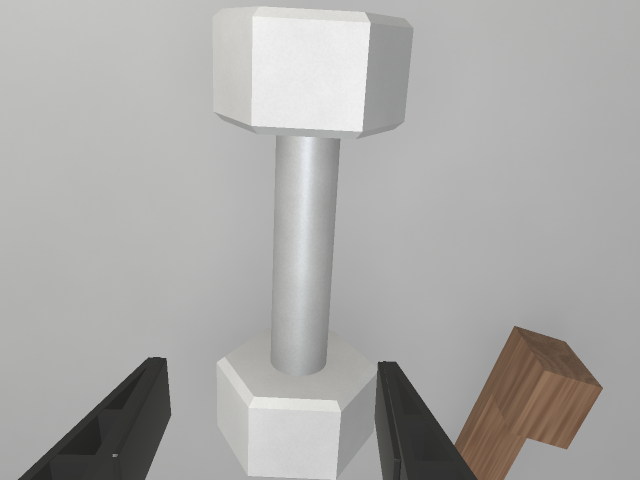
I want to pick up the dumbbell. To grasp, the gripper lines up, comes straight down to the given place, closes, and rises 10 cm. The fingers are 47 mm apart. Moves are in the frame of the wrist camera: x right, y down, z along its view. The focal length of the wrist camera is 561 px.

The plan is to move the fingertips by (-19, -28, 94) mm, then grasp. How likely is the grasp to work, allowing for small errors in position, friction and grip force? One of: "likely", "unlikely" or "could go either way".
unlikely

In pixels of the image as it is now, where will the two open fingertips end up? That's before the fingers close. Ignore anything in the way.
(185, 253) and (304, 256)
